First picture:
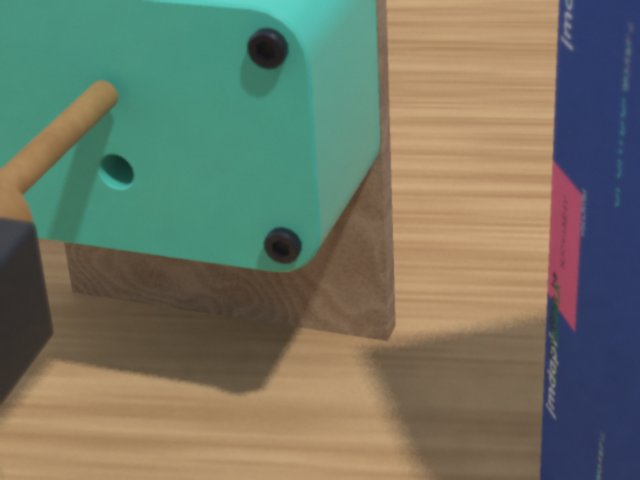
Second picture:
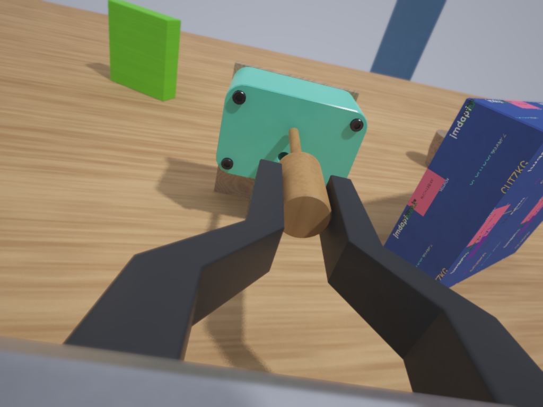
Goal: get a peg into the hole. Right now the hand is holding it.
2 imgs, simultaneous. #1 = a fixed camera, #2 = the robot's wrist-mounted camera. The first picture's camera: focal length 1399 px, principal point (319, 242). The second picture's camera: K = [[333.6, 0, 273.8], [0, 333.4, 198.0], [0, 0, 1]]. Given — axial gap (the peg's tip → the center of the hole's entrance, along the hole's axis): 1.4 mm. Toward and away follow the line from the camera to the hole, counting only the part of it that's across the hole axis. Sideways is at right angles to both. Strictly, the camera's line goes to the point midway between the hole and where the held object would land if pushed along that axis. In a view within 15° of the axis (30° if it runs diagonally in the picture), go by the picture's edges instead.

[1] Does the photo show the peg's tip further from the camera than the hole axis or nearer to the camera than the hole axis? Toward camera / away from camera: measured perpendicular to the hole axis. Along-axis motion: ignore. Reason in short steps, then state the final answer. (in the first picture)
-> The first picture: tip at (104, 94), hole at (115, 171)
The second picture: tip at (293, 132), hole at (283, 157)
Let g be the gap along the axis, d the offset away from the first picture's camera, and s the offset to the right in the first picture
s ≈ -8.8 mm
In the first picture it looks -6.8 mm out along the axis: 0.64 g + 0.77 d + 0.03 s = -6.8
In the second picture it looks 4.6 mm across the axis (right is positive): -0.89 d + 0.46 s = 4.6
Solving: g = 1.5 mm, d = -9.7 mm
=> Nearer

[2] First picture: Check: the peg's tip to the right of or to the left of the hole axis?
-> Left
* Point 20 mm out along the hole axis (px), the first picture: (50, 241)
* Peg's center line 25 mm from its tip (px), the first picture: (15, 178)
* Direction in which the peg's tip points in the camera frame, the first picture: [0.32, -0.51, 0.80]
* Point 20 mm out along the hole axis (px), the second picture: (285, 180)
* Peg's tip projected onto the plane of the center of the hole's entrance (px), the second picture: (293, 131)
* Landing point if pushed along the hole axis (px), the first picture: (108, 90)
